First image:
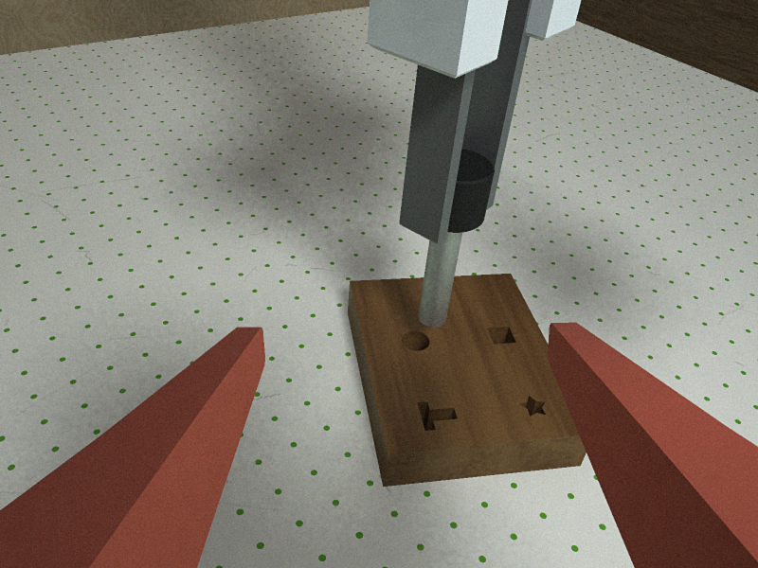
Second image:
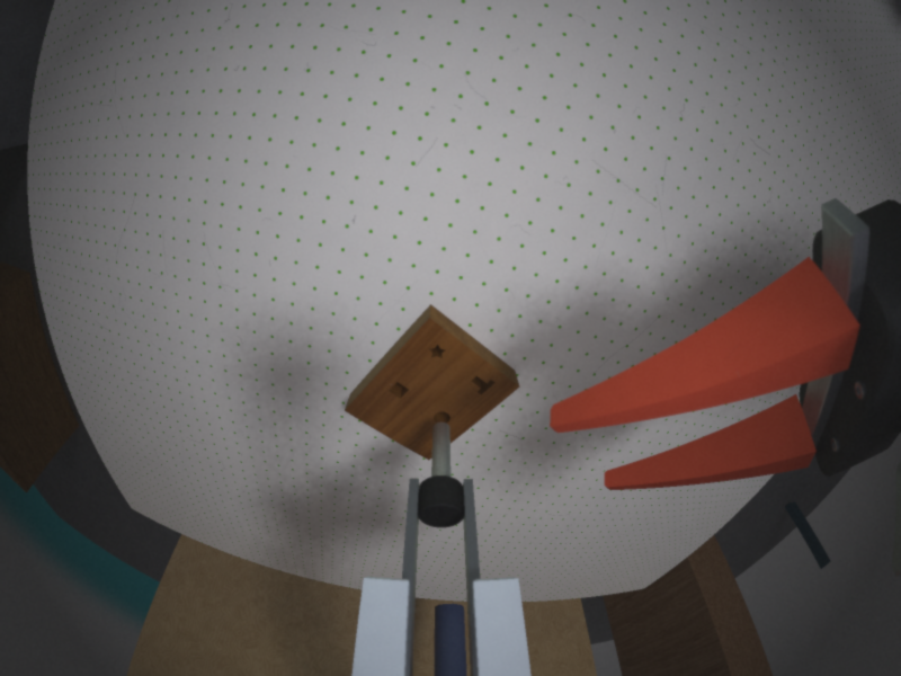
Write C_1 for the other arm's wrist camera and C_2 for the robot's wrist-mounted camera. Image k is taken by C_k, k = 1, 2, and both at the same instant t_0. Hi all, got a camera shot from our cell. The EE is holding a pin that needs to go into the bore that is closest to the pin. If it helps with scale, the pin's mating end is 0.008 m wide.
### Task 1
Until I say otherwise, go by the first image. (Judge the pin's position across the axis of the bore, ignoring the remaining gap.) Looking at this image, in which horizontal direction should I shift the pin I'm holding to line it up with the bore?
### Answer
To the left.
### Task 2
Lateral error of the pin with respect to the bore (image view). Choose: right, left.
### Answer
Right
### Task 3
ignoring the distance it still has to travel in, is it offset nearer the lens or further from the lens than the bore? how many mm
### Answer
nearer the lens, 2 mm
